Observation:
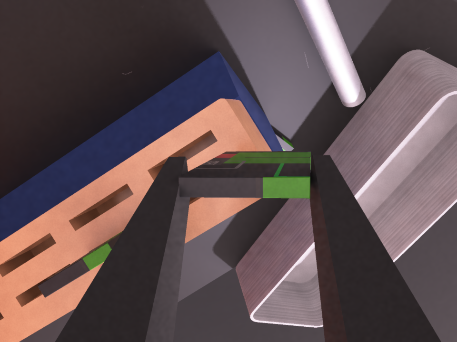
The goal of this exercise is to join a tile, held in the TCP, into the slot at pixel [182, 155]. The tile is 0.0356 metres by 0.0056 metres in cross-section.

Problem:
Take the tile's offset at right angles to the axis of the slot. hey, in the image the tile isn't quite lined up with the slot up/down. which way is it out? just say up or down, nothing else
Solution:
up

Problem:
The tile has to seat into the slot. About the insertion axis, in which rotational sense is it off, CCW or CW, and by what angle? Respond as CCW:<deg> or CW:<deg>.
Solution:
CW:31

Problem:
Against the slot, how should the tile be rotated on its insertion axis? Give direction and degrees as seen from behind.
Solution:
Anticlockwise 31°
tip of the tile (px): (268, 157)
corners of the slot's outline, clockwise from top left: (147, 170), (210, 129), (217, 140), (154, 181)
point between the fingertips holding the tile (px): (249, 173)
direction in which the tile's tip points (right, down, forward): [0.16, -0.13, 0.98]
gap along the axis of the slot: 14.2 mm
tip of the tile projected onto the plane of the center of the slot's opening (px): (270, 154)
